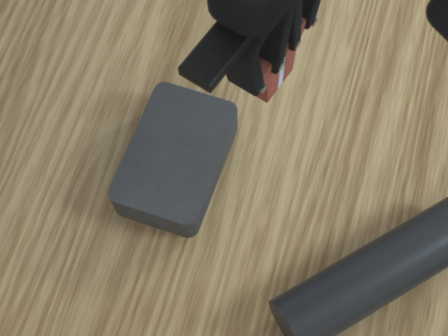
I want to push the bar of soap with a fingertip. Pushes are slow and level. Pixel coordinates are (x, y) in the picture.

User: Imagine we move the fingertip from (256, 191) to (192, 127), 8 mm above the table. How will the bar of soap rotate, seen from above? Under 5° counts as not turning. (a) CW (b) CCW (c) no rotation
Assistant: b
